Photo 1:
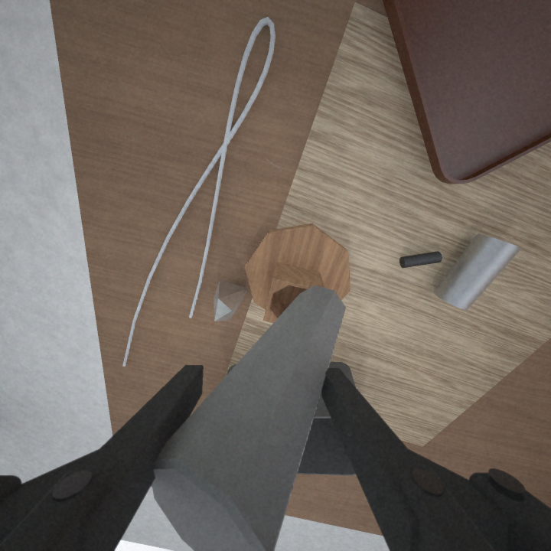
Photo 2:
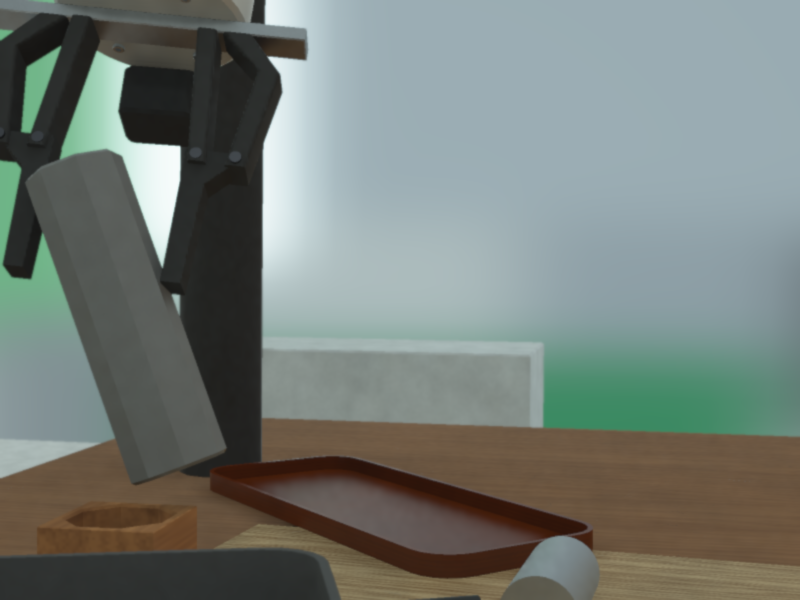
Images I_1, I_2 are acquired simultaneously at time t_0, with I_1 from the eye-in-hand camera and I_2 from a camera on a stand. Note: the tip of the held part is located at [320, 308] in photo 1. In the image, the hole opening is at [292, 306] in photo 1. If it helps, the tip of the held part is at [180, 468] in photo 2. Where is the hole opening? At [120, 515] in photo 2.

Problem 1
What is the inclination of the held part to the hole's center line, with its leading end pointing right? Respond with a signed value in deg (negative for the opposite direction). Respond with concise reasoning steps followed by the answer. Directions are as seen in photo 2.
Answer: Leading end at [180, 468]
50 mm back along its center line: [135, 340]
If it were straight, that would be at [180, 332]
The difference has a component of 45.3 px left
At about 2.79 px/mm, that's 45.3 / 2.79 = 16.2 mm
Its back end leans asin(16.2 / 50) = 19° that way, so its leading end points right
Answer: 19
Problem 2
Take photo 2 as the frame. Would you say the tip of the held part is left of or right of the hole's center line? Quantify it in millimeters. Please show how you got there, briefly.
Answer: Leading end at [180, 468], hole at [120, 515]
Gap along the axis ≈ 15.1 mm
Pushed straight in, it lands at [180, 509]
Its miss has a component of 60.6 px right
Scale that way ≈ 2.83 px/mm
Offset = 60.6 / 2.83 = 21.4 mm
Answer: 21.4 mm right
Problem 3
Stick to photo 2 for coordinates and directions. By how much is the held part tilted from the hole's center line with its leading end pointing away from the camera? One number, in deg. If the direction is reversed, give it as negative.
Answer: -9
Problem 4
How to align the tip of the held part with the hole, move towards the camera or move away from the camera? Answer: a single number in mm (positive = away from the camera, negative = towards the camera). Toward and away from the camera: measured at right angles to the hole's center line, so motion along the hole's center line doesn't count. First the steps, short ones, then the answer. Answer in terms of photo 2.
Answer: Photo 2: leading end at [180, 468], hole at [120, 515]
Photo 1: leading end at [320, 308], hole at [292, 306]
Let g be the gap along the axis, d the offset away from photo 2's camera, and s the offset to the right in photo 2
s ≈ 21.4 mm
In photo 2 it looks 15.8 mm out along the axis: 0.98 g + 0.22 d - 0.01 s = 15.8
In photo 1 it looks 0.7 mm out along the axis: 0.54 g - 0.83 d - 0.13 s = 0.7
Solving: g = 15.1 mm, d = 5.6 mm
Answer: -5.6
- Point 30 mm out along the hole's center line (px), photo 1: [292, 330]
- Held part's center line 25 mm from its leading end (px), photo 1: [311, 324]
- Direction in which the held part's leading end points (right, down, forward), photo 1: [0.41, -0.28, 0.87]
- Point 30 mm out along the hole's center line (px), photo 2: [119, 432]
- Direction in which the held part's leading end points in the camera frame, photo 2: [0.34, 0.94, -0.04]
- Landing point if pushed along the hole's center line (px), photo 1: [318, 297]
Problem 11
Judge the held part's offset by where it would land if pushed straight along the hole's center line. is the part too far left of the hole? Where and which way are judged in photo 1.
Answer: no
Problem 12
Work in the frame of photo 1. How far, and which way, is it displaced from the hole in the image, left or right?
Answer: 21.2 mm right
